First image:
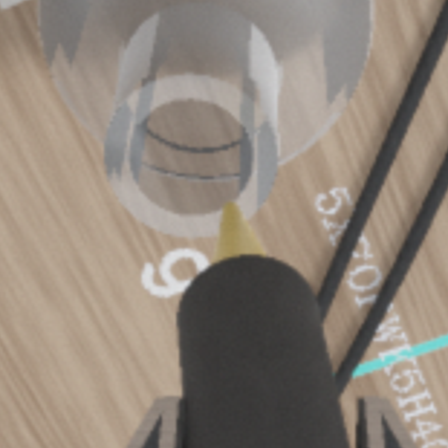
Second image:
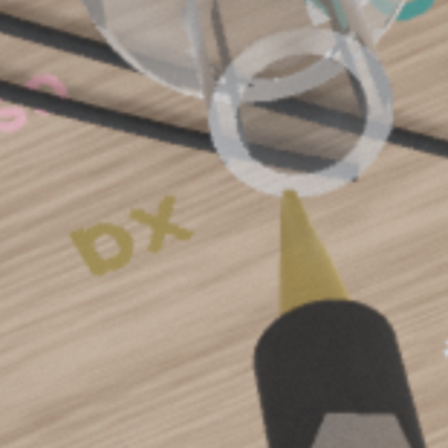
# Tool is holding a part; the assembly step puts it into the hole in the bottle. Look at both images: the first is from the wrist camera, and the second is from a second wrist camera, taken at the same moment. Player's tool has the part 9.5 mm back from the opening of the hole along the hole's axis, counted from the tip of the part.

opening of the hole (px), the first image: (191, 158)
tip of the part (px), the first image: (231, 208)
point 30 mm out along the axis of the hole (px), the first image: (180, 258)
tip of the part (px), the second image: (289, 195)
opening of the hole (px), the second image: (302, 116)
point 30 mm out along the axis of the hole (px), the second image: (341, 247)
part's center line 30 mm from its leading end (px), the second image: (325, 355)
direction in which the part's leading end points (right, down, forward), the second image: [-0.17, -0.77, 0.62]
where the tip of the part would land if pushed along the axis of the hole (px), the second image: (278, 156)
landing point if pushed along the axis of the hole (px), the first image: (232, 179)
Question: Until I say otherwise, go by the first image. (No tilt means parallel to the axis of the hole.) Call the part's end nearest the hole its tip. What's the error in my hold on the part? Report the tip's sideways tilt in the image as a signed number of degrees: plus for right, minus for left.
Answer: -5.0°
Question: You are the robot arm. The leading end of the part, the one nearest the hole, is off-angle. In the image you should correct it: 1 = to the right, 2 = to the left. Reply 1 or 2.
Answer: 1
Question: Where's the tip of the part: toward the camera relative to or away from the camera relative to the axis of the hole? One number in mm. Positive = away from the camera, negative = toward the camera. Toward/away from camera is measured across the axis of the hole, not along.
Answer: +2.5
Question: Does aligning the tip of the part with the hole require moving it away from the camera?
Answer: no
